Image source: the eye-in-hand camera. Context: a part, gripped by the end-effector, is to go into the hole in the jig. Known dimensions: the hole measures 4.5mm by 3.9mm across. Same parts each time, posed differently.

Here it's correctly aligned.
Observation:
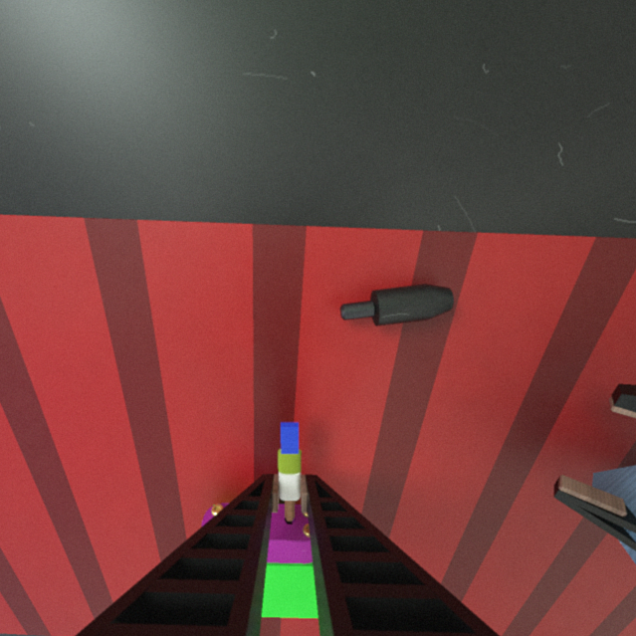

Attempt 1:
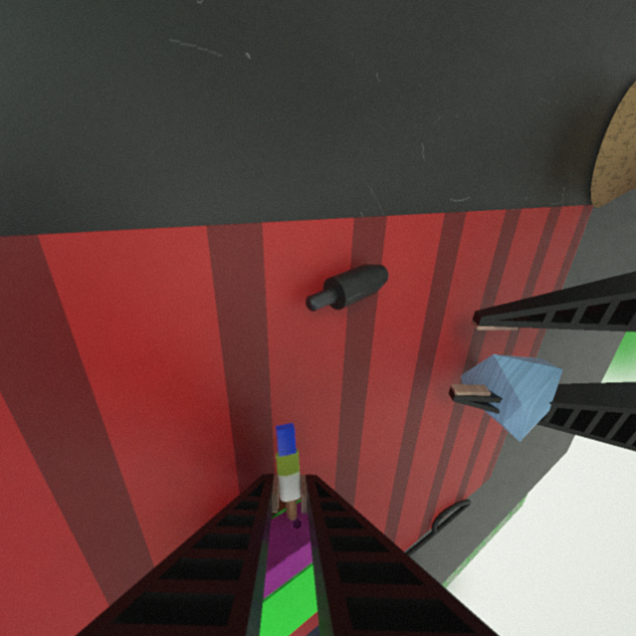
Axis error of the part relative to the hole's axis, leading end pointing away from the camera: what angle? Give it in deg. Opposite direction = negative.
0
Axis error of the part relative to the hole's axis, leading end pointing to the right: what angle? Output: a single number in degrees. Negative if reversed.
0
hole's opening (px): (296, 523)
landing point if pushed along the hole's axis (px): (292, 516)

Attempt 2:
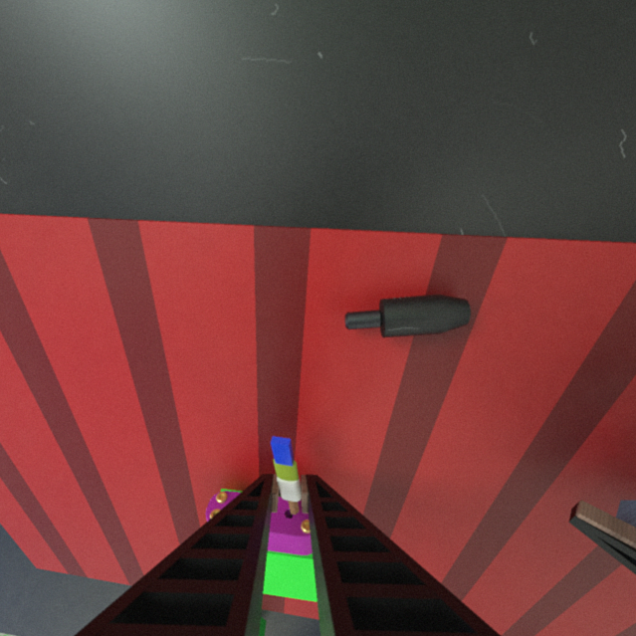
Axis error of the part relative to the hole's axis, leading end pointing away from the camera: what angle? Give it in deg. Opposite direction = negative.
6
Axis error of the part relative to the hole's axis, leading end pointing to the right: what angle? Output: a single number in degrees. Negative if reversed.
6
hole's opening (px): (289, 513)
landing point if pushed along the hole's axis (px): (294, 513)

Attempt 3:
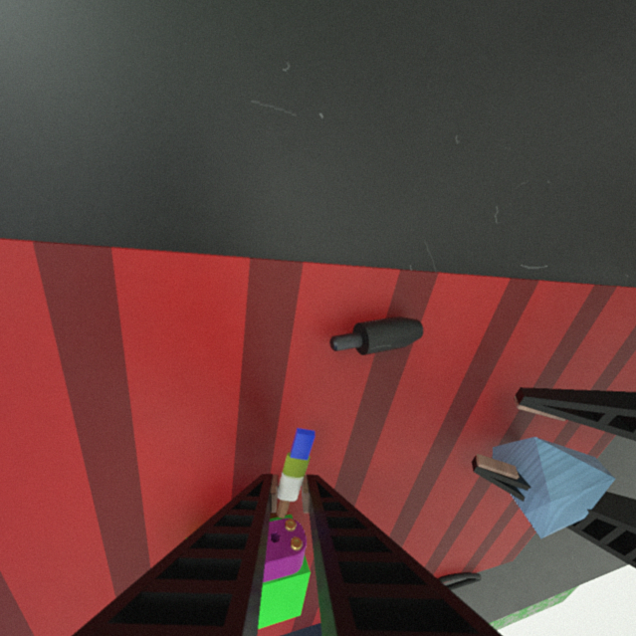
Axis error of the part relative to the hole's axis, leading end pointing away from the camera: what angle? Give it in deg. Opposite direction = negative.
2
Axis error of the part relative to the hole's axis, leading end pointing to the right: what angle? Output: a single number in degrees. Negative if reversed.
-6
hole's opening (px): (275, 537)
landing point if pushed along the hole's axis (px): (279, 531)

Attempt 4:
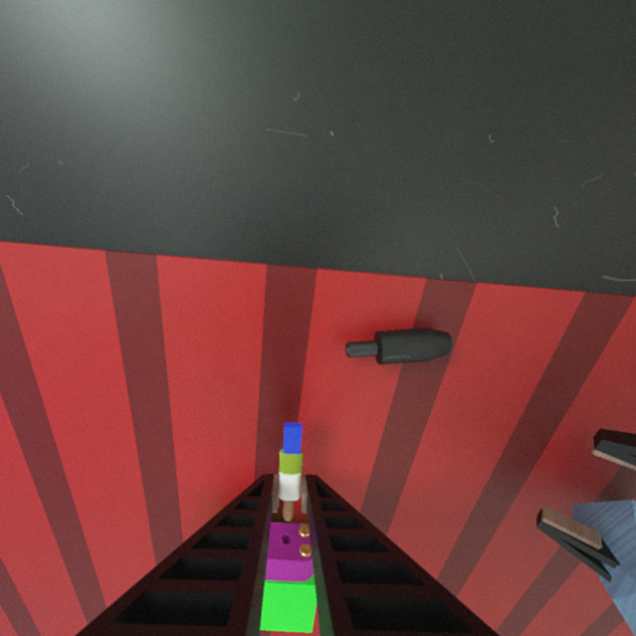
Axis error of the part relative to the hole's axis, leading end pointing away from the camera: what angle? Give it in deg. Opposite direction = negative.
0
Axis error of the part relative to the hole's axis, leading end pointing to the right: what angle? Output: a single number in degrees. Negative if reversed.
0
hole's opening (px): (286, 538)
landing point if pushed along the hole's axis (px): (286, 538)
